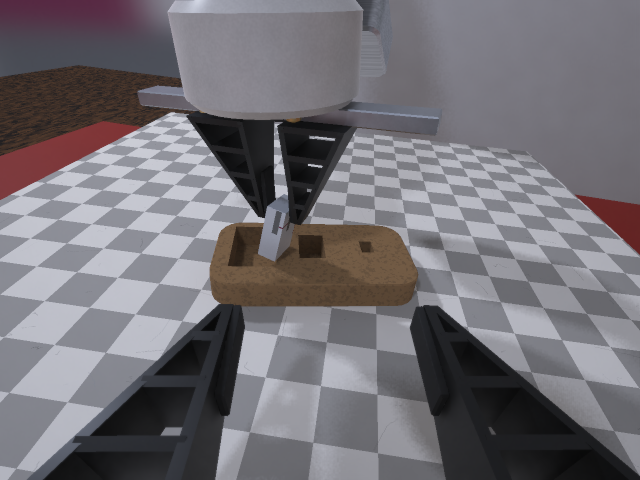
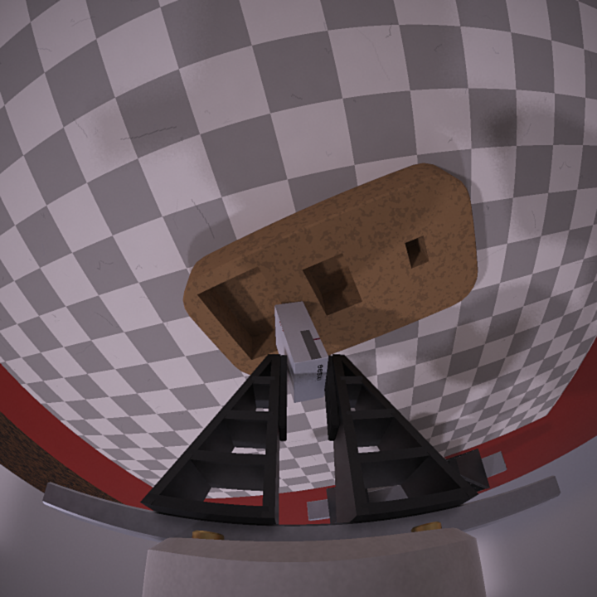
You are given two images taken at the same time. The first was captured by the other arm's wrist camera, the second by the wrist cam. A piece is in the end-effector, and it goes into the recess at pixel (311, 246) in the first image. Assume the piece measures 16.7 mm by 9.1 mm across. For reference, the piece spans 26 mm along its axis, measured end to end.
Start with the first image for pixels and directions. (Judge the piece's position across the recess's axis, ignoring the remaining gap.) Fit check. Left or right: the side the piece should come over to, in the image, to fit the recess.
Right
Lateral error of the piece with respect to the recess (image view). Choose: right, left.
Left
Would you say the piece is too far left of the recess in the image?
Yes
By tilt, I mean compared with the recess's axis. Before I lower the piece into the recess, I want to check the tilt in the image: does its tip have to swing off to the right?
Yes
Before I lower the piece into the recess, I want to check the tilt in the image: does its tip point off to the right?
No
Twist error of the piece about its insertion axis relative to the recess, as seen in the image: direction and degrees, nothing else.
clockwise 26°
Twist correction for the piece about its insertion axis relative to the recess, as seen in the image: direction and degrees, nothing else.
counterclockwise 26°
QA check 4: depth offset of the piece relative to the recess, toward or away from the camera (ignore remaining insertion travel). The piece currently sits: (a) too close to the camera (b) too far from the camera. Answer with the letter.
a
